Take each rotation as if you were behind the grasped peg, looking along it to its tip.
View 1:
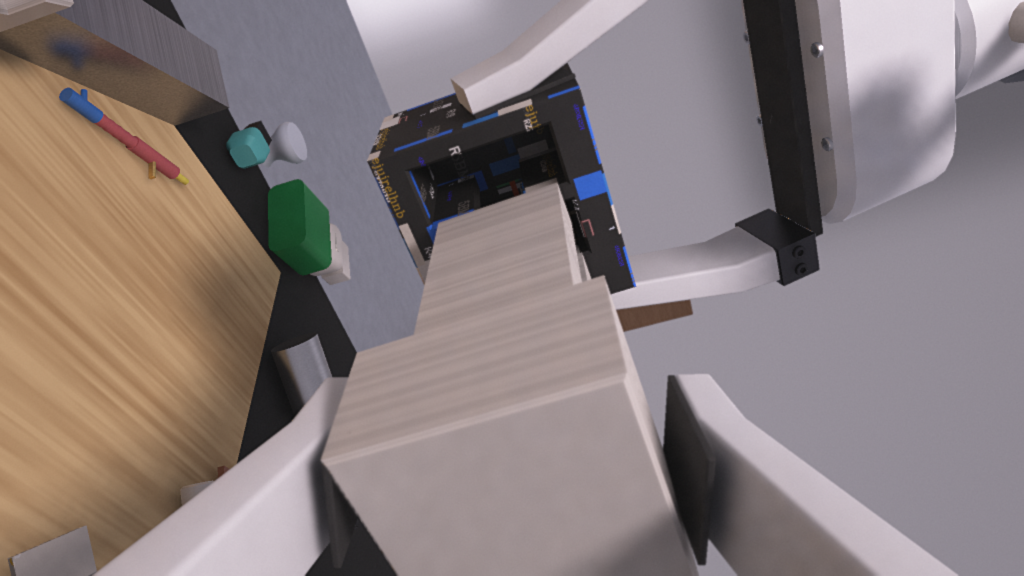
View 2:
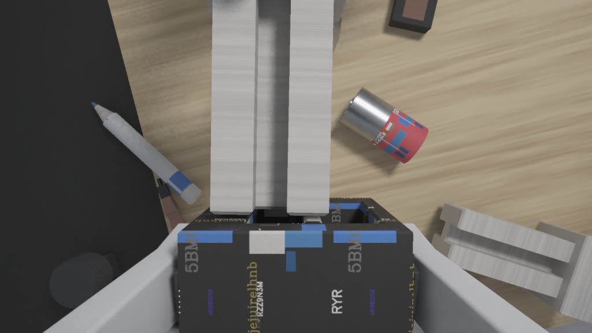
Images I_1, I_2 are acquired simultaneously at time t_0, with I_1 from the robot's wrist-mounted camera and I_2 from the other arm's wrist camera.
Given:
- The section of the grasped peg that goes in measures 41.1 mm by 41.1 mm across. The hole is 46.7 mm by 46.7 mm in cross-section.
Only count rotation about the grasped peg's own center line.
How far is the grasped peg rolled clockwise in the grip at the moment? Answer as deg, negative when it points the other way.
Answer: -19
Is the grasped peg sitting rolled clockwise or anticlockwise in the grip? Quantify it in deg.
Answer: Anticlockwise, 19°
